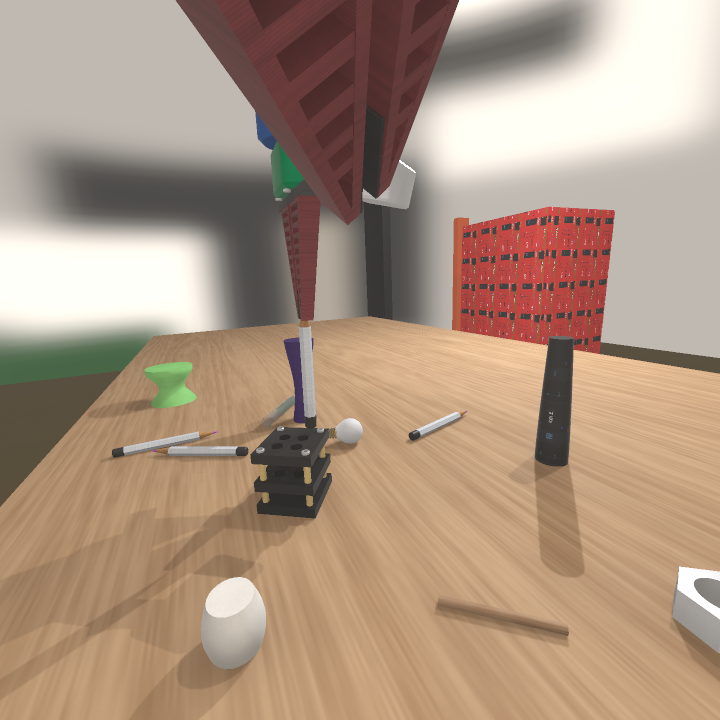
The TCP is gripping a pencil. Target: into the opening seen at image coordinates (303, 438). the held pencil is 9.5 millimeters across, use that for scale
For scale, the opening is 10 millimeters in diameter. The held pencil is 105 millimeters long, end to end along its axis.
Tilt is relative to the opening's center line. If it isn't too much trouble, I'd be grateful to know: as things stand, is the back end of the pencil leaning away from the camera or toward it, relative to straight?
Toward
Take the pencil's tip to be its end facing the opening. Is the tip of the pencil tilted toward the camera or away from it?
away
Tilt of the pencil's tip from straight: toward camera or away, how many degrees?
Away, 3°
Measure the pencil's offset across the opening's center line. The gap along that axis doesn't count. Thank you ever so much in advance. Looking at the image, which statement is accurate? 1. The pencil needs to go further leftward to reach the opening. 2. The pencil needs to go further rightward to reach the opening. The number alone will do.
1
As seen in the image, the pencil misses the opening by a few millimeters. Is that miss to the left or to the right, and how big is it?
To the right, 7 mm
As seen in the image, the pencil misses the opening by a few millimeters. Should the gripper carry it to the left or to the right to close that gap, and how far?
To the left, 7 mm
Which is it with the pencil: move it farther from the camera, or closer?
Move it closer to the camera, 10 mm.
